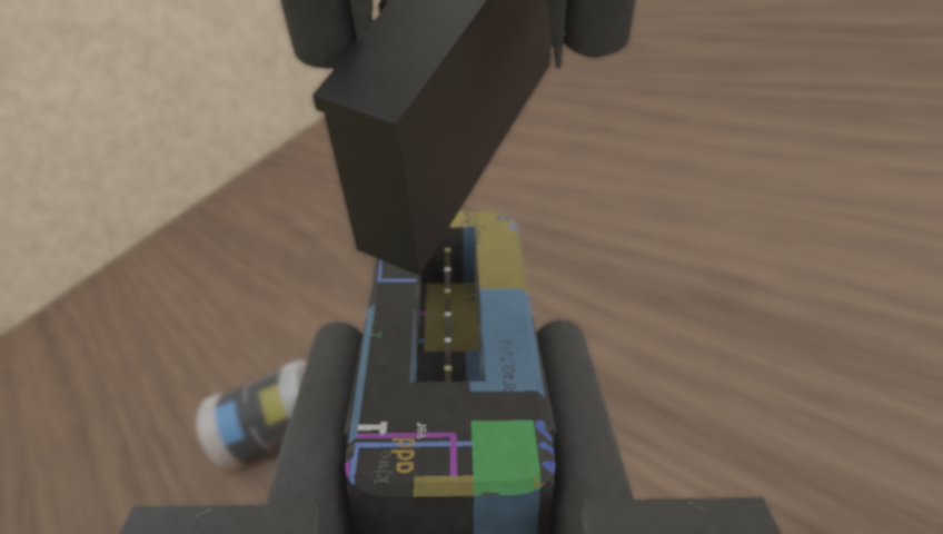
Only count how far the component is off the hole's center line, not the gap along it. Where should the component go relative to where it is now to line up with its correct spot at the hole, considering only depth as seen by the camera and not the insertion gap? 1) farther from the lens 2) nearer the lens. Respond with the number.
2

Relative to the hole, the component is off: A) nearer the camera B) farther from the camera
B

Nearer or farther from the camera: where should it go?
nearer

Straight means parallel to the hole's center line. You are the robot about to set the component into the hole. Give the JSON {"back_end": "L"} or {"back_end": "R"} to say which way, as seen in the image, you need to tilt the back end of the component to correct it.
{"back_end": "R"}

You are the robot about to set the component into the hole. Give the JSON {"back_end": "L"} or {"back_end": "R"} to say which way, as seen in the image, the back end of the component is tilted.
{"back_end": "L"}

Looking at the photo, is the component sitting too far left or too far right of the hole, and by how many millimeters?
Too far right, 1.9 mm

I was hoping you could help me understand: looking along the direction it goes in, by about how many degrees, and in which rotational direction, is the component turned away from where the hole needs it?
28° clockwise

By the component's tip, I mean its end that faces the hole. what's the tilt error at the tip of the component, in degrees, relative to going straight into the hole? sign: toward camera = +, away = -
-25°

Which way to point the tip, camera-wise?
Toward the camera.
